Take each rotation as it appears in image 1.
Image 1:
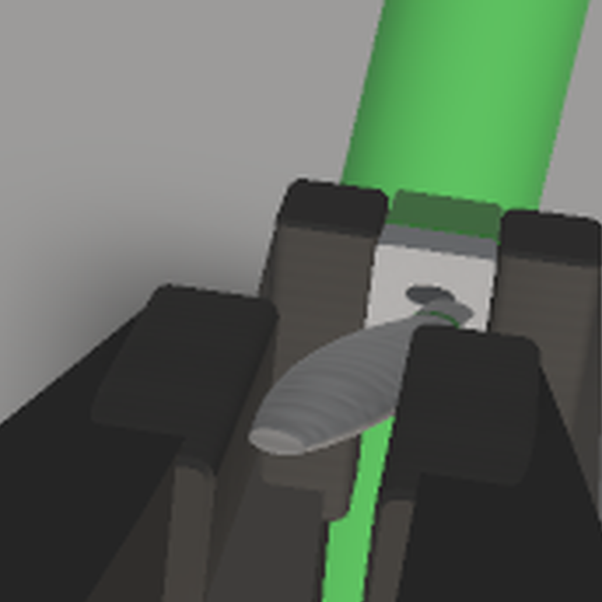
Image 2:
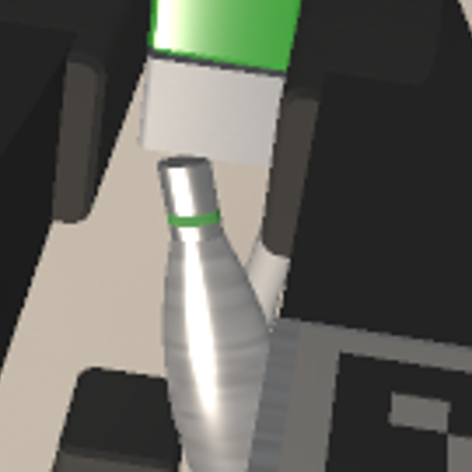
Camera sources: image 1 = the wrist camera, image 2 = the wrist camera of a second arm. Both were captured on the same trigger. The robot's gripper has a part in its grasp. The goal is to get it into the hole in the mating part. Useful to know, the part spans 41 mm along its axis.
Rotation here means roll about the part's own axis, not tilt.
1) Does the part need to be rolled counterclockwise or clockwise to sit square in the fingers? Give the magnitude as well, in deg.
Clockwise, 0.6°
